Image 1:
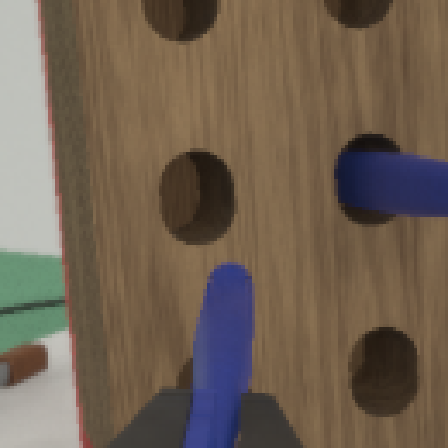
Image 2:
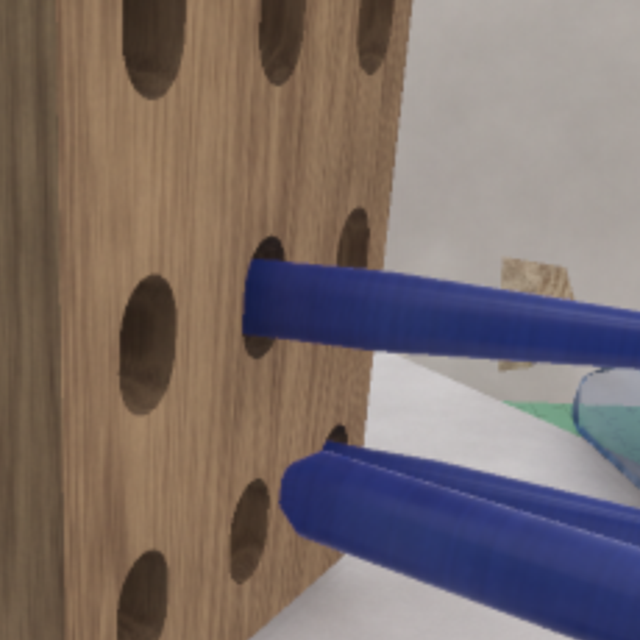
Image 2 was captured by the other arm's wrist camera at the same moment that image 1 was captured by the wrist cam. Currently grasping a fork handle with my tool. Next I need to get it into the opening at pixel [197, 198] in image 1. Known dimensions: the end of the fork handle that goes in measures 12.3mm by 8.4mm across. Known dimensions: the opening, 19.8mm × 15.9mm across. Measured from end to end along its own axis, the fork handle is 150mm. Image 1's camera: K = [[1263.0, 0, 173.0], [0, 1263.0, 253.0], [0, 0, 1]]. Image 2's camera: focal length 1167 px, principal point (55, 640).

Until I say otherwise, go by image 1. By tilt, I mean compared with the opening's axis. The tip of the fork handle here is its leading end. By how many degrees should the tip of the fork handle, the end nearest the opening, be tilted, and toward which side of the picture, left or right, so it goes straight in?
15° to the left
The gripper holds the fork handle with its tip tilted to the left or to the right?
The tip is tilted to the right.
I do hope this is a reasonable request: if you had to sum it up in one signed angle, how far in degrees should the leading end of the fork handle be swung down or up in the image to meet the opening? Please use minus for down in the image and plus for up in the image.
-2°
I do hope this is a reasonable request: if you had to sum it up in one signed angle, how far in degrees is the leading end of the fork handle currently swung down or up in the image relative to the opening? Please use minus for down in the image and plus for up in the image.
+2°
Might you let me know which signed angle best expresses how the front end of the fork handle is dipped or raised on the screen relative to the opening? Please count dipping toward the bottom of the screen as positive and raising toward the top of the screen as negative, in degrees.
-2°
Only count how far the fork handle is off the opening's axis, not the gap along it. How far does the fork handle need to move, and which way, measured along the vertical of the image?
16 mm toward the top
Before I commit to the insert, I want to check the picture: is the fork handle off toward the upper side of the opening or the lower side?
It's off toward the lower side in the picture.
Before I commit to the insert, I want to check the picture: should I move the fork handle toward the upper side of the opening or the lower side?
Move it toward the upper side in the picture.
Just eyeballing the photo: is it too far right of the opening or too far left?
It's too far right.
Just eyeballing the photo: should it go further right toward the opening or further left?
It should go further left.
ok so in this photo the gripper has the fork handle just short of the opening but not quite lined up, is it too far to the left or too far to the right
too far to the right
